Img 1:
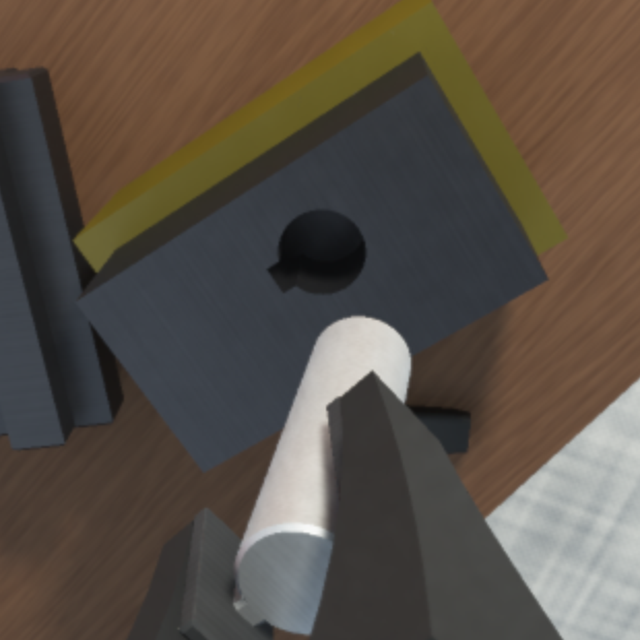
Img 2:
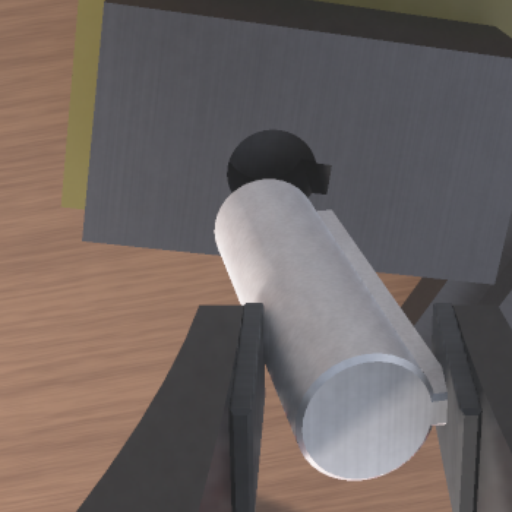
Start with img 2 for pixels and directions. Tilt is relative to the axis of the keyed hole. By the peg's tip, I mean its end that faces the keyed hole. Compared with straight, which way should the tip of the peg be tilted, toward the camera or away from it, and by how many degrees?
Away from the camera, 3°

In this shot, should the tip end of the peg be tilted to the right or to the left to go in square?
It should be tilted to the right.

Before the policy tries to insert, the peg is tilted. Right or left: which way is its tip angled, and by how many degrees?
Left, 7 degrees

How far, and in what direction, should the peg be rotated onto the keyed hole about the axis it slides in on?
9 degrees clockwise

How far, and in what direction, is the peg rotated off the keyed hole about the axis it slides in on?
9 degrees counterclockwise

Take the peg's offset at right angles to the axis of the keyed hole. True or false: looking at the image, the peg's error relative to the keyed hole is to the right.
False

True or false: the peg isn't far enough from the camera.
True

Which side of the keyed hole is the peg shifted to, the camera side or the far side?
The camera side, 8.7 mm.

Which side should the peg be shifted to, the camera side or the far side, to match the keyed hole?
The far side, 8.7 mm.
